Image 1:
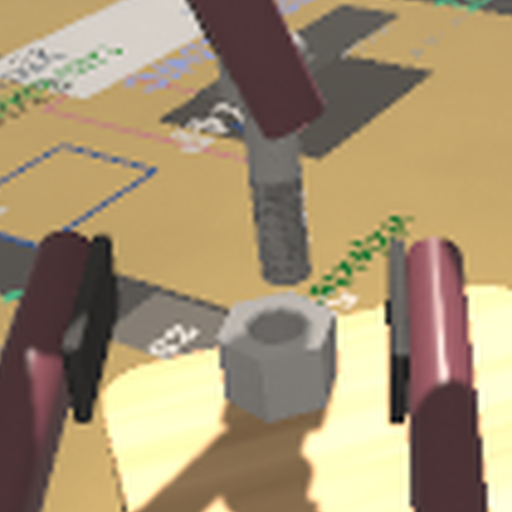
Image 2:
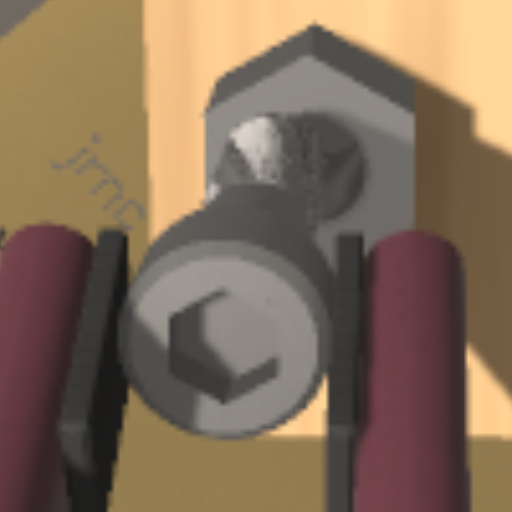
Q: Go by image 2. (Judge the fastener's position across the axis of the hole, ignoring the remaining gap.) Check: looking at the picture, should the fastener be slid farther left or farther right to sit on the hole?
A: Farther right

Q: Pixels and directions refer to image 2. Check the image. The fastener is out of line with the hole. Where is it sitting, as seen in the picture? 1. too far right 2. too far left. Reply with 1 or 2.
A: 2

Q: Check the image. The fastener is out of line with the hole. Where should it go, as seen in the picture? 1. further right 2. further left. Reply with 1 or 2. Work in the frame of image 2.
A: 1

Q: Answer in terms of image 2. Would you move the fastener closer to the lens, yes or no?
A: No

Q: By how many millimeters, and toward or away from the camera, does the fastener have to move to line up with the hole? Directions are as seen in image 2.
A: 2.4 mm away from the camera.

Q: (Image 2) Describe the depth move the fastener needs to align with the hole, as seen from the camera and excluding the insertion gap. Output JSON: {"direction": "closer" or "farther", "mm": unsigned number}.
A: {"direction": "farther", "mm": 2.4}
